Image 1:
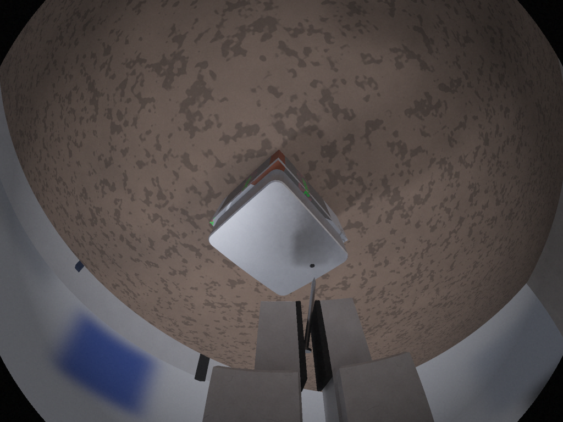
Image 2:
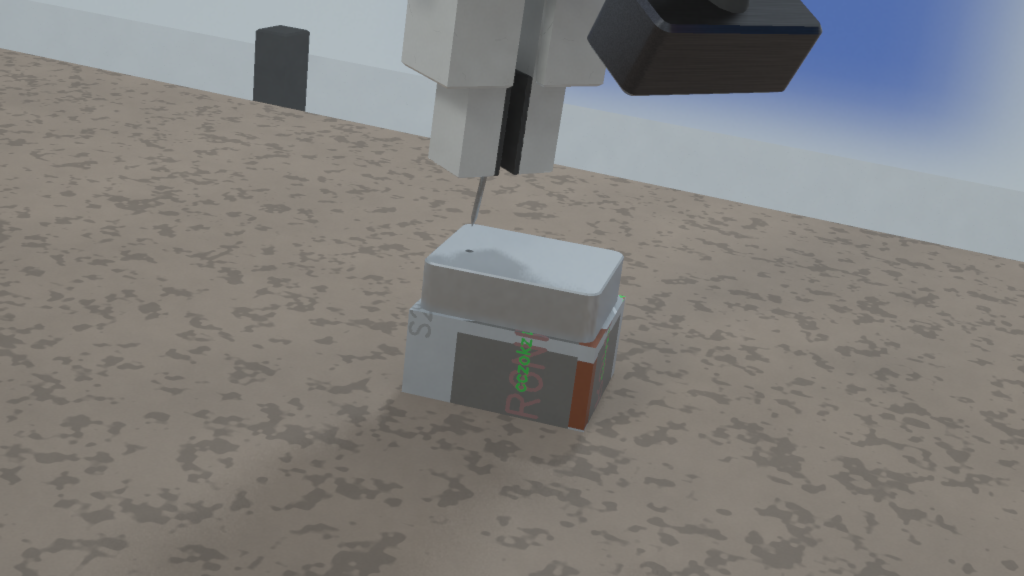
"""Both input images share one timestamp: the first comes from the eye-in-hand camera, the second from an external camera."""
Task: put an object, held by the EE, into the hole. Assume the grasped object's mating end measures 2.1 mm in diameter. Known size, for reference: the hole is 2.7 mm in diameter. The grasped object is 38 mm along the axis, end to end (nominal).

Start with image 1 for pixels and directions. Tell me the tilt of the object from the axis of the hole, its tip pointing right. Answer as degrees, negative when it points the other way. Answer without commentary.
11.4
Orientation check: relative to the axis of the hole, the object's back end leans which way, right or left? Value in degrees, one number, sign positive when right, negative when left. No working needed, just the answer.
-11.4
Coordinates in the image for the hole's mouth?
(312, 265)
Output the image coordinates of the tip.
(314, 277)
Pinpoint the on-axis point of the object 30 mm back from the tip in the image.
(307, 333)
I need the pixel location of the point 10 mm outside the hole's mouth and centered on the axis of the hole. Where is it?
(314, 279)
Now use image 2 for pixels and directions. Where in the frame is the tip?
(471, 226)
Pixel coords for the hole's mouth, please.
(469, 251)
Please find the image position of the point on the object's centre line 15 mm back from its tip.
(482, 182)
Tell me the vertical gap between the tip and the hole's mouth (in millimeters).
8 mm
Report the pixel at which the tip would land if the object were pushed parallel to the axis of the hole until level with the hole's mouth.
(469, 251)
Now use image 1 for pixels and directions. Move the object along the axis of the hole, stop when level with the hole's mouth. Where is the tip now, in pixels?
(312, 265)
